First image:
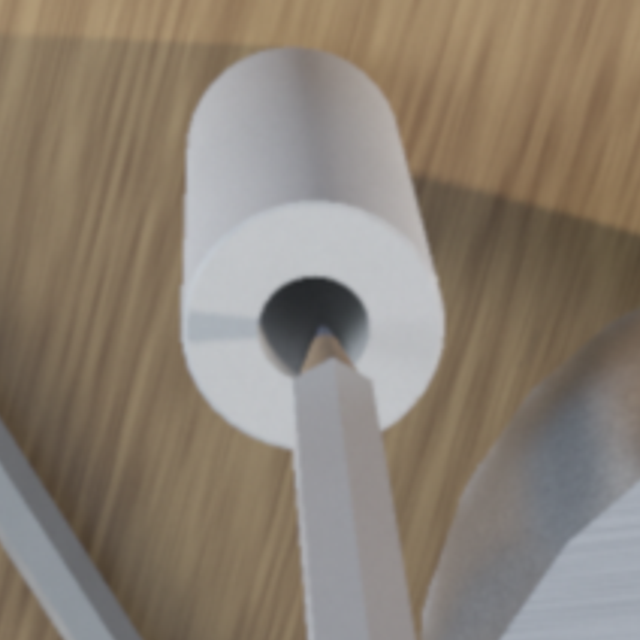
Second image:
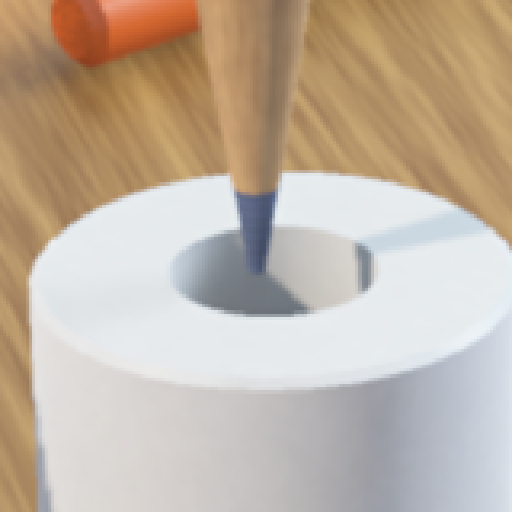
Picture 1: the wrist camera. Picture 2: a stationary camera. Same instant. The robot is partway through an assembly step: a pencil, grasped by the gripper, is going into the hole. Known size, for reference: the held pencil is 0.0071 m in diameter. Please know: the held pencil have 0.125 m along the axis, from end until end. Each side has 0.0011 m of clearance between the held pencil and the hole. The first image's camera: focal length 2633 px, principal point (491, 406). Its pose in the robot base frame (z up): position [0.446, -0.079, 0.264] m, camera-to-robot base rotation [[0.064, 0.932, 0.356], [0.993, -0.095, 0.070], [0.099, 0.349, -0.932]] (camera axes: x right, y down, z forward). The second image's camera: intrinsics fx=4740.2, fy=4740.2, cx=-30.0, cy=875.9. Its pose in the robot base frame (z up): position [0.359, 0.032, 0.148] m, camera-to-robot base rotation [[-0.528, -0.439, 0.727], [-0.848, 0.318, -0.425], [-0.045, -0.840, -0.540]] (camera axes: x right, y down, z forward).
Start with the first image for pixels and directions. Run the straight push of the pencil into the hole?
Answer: Yes. It's lined up and straight, so slide it straight in.
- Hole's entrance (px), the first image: (313, 329)
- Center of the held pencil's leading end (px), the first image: (323, 330)
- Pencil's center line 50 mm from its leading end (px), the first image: (353, 581)
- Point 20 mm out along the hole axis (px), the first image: (323, 414)
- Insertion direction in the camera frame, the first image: [-0.10, -0.35, 0.93]
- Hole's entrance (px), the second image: (273, 270)
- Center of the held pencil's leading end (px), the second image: (257, 271)
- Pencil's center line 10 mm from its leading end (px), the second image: (254, 60)
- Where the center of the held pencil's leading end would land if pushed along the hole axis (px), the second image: (257, 274)
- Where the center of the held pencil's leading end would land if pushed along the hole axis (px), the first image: (323, 329)
